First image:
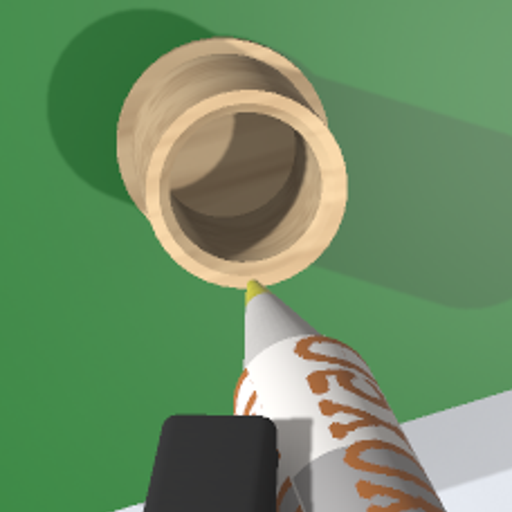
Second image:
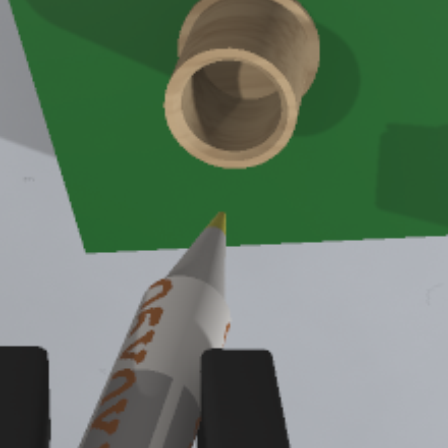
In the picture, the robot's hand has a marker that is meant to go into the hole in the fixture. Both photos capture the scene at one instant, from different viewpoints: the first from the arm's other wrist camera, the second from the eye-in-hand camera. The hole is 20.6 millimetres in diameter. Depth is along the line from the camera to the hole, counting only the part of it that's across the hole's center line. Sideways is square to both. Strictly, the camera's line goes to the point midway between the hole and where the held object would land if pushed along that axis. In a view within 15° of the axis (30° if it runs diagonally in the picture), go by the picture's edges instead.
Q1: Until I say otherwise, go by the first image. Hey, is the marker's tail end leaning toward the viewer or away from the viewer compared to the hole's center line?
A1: Away
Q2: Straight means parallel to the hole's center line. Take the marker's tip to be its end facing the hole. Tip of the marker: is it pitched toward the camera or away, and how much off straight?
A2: Toward, 4°
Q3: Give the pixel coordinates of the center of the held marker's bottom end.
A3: [253, 285]
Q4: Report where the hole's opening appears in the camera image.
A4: [247, 191]
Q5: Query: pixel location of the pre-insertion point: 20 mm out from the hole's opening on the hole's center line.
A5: [270, 234]
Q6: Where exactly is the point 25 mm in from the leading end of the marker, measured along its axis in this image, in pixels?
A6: [294, 378]
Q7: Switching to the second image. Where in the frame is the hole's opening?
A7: [229, 110]
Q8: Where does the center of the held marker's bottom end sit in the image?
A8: [221, 215]
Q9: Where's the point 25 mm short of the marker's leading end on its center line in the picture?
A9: [192, 294]
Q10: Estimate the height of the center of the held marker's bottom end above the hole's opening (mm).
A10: 36.8
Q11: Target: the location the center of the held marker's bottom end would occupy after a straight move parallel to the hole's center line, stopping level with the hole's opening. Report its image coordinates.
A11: [252, 110]
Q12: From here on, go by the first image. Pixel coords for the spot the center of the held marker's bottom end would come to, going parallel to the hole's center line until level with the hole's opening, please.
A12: [214, 198]
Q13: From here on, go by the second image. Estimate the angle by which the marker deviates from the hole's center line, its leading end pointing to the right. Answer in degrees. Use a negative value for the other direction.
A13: +2
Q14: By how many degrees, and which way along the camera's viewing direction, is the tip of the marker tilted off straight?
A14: 4° away from the camera
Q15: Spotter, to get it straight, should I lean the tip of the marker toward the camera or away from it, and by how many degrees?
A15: Toward the camera, 4°
